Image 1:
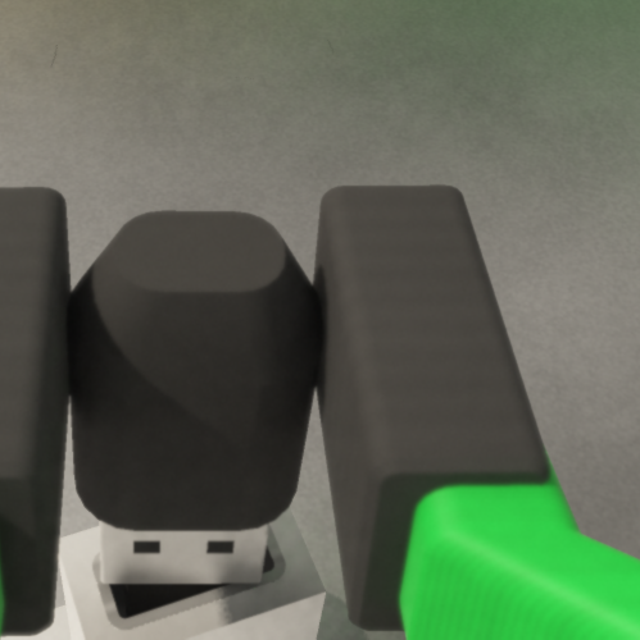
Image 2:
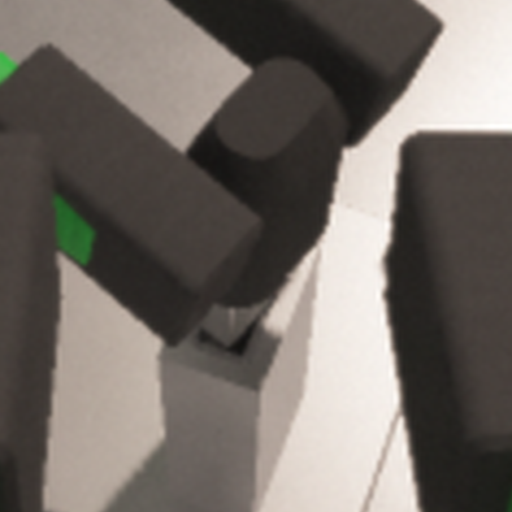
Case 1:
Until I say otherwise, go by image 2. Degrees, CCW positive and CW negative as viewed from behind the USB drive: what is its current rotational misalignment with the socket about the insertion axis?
-18°
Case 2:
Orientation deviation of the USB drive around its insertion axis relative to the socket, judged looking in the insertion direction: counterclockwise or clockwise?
clockwise
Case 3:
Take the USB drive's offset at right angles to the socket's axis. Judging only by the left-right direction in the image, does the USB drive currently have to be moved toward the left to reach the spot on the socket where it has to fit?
Yes
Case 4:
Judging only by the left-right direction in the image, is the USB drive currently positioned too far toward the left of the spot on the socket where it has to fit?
No
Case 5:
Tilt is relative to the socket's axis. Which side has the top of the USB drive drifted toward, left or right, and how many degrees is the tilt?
Right, 2°
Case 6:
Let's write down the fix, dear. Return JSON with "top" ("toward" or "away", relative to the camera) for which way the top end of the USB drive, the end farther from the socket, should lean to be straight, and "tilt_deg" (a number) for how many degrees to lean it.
{"top": "away", "tilt_deg": 4}
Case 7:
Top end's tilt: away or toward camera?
toward
